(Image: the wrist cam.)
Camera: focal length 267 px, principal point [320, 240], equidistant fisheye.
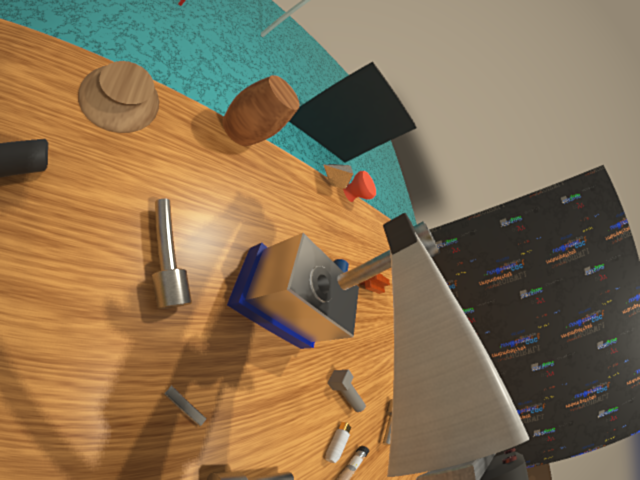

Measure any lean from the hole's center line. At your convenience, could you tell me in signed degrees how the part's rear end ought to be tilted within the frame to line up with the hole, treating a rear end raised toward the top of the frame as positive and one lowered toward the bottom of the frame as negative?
-10°
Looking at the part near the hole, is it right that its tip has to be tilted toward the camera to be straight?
No
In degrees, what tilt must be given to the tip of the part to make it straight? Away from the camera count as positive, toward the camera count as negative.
+8°
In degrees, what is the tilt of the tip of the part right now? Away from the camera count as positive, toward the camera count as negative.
-8°
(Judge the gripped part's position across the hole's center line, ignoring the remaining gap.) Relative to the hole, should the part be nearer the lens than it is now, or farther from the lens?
Nearer
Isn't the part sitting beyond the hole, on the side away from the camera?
Yes
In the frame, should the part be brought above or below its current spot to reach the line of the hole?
Above
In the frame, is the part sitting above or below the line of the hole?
Below
